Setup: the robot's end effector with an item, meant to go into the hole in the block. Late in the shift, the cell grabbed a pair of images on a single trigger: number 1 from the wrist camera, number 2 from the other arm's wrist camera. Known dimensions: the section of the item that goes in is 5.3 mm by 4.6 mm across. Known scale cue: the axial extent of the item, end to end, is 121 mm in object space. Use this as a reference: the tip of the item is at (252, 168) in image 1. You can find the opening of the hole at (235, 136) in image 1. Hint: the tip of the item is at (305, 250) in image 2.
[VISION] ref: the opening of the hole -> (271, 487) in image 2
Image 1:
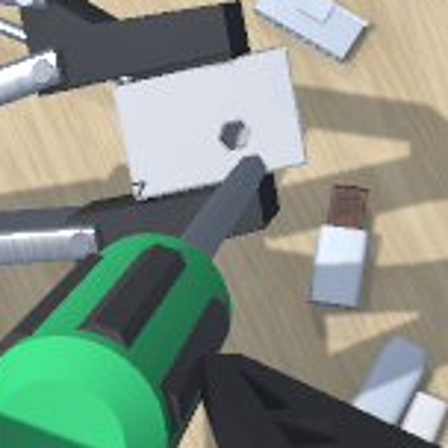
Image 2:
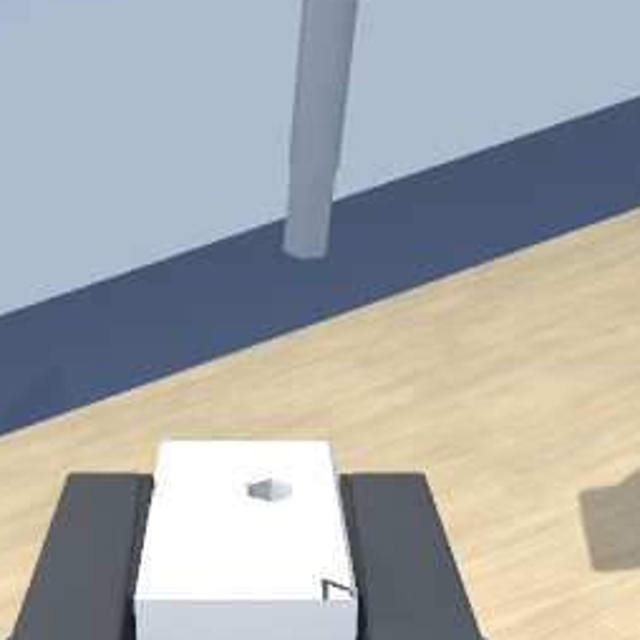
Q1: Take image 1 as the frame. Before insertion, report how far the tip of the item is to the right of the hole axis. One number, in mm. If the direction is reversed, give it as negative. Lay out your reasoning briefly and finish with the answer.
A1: Tip at (252, 168), hole at (235, 136)
Gap along the axis ≈ 28.8 mm
Pushed straight in, it lands at (248, 151)
Its miss has a component of 13.5 px to the right
Scale that way ≈ 5.3 px/mm
Offset = 13.5 / 5.3 = 2.5 mm
Final answer: 2.5

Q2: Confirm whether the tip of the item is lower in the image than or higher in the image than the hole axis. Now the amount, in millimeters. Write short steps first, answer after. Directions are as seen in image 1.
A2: Tip at (252, 168), hole at (235, 136)
Gap along the axis ≈ 28.8 mm
Pushed straight in, it lands at (248, 151)
Its miss has a component of 15.5 px toward the bottom of the picture
Scale that way ≈ 5.26 px/mm
Offset = 15.5 / 5.26 = 2.9 mm
Final answer: 2.9 mm lower

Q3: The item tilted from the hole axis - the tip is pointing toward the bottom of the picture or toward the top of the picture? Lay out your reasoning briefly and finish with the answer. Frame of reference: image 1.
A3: Tip at (252, 168)
50 mm back along its center line: (200, 242)
If it were straight, that would be at (262, 208)
The difference has a component of 35.7 px toward the bottom of the picture
At about 7.32 px/mm, that's 35.7 / 7.32 = 4.9 mm
Its rear end leans asin(4.9 / 50) = 6° that way, so its tip points toward the top of the picture
Final answer: up

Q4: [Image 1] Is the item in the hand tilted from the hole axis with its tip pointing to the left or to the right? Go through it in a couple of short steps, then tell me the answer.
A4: Tip at (252, 168)
50 mm back along its center line: (200, 242)
If it were straight, that would be at (262, 208)
The difference has a component of 59.9 px to the left
At about 7.49 px/mm, that's 59.9 / 7.49 = 8.0 mm
Its rear end leans asin(8.0 / 50) = 9° that way, so its tip points to the right
Final answer: right
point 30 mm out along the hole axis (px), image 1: (238, 151)
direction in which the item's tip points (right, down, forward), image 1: [0.32, -0.33, 0.89]
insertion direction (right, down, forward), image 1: [0.17, -0.25, 0.95]
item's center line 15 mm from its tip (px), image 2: (318, 118)
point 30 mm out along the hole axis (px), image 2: (274, 244)
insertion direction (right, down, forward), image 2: [0.00, 0.92, 0.40]
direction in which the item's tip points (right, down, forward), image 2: [-0.06, 0.83, 0.56]
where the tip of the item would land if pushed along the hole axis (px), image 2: (299, 479)
